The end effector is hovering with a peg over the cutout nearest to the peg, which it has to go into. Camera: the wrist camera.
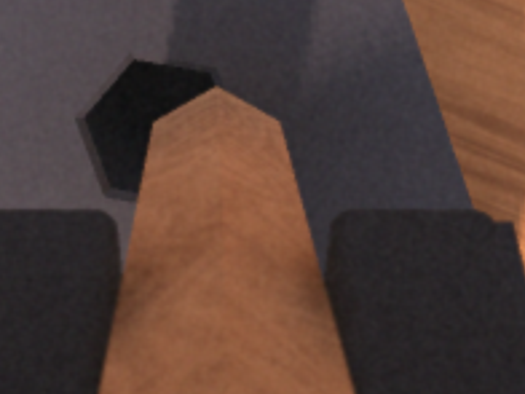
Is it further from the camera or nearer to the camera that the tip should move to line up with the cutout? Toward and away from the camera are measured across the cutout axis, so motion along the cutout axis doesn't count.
nearer

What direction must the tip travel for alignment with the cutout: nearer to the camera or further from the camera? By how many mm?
2 mm nearer

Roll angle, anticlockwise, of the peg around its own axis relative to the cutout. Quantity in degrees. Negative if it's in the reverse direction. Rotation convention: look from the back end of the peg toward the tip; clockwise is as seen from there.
-20

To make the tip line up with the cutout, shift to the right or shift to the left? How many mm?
6 mm left

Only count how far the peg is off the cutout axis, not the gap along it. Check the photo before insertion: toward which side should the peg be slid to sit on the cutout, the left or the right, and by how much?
The left, 6 mm

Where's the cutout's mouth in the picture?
[160, 132]

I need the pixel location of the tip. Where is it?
[216, 154]

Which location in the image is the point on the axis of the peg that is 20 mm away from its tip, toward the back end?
[218, 221]

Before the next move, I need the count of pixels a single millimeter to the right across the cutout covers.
9.5

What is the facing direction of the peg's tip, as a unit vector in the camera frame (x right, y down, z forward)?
[-0.02, -0.10, 0.99]

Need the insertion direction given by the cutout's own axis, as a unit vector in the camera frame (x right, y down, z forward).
[-0.02, -0.10, 0.99]

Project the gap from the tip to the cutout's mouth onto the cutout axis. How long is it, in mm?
0 mm

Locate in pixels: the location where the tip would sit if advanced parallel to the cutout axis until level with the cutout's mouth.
[216, 154]

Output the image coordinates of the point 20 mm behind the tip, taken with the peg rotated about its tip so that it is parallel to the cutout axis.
[218, 221]

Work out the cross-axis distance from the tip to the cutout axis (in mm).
6
